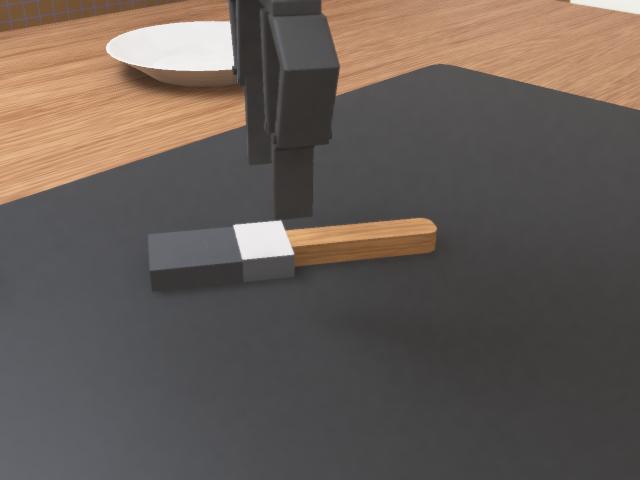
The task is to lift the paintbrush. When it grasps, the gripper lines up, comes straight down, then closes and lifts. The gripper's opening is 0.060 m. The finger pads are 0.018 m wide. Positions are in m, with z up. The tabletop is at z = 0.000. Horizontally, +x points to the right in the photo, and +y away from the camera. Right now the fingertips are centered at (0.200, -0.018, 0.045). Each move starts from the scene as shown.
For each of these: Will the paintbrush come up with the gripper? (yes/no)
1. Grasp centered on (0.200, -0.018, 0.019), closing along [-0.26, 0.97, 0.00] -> no
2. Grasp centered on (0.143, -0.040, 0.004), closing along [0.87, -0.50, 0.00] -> no
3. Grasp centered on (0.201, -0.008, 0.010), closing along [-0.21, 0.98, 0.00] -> yes
